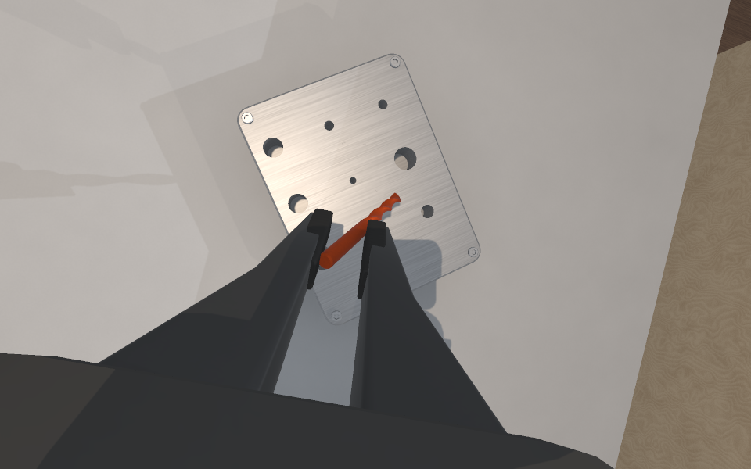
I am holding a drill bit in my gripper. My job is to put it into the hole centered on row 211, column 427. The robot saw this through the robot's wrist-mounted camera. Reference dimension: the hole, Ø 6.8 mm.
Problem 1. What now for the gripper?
Swing the drill bit's tail end 29° to the right and 20° toward the top of the picture, pivoting on its leading end. Move the drill bit 18.0 mm to the right and 6.1 mm toward the bottom of the picture. Then push it straight in.
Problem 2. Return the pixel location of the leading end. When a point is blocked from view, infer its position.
(397,197)
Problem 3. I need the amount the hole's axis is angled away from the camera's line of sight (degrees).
17
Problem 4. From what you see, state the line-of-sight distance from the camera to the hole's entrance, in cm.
19.6 cm
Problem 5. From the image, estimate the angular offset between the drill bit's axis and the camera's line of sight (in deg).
24
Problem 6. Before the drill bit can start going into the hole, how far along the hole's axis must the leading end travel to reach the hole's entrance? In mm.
10.2 mm
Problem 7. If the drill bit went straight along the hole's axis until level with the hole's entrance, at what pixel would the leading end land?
(392,199)
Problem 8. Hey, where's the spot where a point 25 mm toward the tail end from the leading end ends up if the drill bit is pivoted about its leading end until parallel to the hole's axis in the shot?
(410,192)
